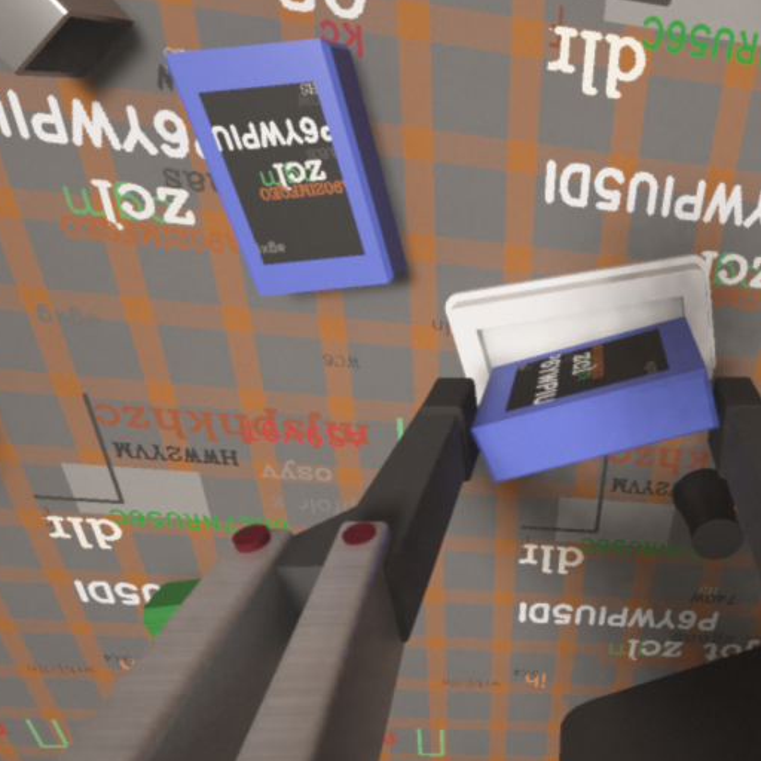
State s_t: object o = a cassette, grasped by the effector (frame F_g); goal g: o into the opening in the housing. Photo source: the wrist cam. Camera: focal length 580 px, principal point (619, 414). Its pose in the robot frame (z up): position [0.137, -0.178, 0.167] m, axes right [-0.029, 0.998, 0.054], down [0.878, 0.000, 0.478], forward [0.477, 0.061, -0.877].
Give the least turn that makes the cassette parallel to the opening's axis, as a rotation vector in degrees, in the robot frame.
[-1, 0, 0]

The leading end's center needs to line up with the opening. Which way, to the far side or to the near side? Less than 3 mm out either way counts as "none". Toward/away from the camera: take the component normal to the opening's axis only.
none

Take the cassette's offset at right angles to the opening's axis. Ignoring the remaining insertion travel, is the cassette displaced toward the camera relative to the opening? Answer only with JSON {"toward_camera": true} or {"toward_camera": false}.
{"toward_camera": false}

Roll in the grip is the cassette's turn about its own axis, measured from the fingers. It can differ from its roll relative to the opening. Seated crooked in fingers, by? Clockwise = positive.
-16°

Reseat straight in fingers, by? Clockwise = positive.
+16°

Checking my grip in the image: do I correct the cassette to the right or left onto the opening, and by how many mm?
Left, 2.6 mm

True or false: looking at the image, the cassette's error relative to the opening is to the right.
True

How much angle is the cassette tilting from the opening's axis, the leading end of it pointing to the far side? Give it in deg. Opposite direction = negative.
0

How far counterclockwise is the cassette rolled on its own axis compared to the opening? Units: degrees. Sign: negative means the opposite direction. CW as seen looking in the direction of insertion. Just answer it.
7

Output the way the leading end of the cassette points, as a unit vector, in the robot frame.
[0.00, 0.01, -1.00]

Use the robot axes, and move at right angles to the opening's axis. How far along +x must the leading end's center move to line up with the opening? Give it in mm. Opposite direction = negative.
-1.2

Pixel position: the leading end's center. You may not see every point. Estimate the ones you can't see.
(595, 365)

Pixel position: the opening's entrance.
(585, 346)

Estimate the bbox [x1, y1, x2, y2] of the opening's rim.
[475, 295, 689, 394]

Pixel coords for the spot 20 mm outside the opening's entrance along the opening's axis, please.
(585, 375)

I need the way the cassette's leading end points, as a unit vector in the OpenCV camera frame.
[-0.04, -0.48, 0.88]

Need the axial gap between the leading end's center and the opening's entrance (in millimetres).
10.4

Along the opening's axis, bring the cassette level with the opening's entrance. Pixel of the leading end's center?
(594, 350)

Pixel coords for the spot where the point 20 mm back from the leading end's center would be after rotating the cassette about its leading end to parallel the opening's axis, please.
(596, 398)
